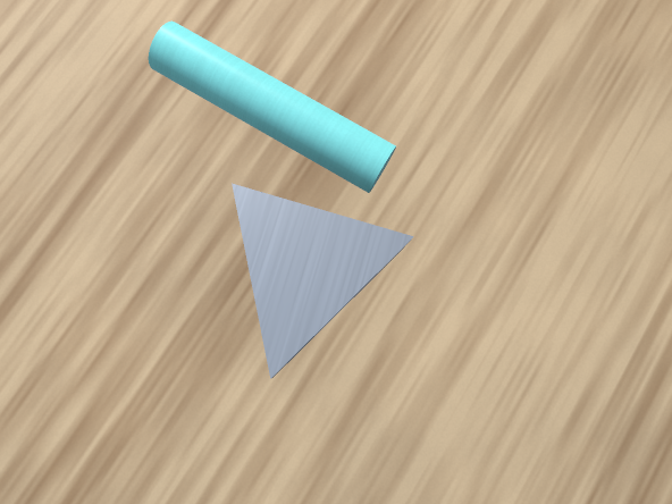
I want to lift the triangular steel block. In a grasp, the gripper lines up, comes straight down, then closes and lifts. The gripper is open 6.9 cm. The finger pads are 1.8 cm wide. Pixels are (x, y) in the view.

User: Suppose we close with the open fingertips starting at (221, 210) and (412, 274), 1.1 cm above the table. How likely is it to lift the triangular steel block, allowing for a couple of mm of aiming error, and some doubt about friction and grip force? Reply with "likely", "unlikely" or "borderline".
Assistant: likely
